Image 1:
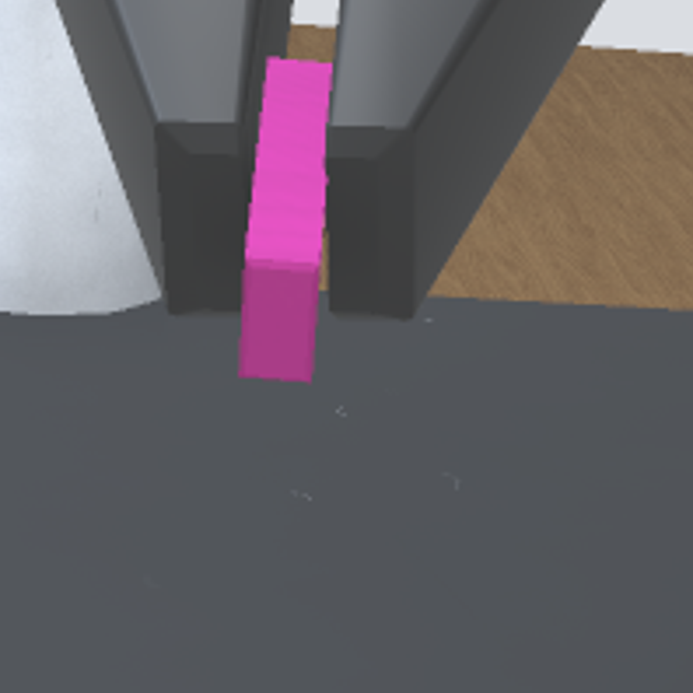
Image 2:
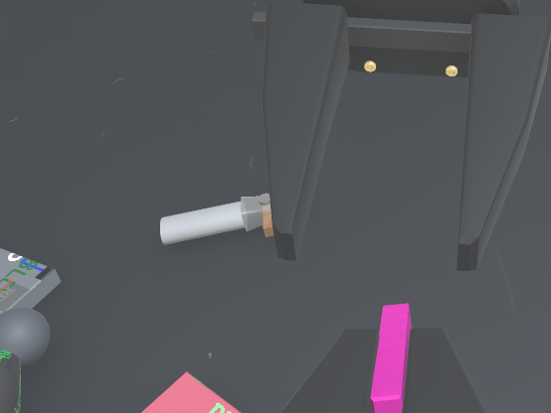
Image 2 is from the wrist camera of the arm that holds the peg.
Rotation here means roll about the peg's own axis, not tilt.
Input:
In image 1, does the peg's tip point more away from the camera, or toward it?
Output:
toward
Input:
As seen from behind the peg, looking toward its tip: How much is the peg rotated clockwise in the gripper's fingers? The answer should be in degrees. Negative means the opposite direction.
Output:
-5
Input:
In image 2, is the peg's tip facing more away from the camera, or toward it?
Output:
away
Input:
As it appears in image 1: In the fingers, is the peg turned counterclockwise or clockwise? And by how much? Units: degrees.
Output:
5 deg clockwise
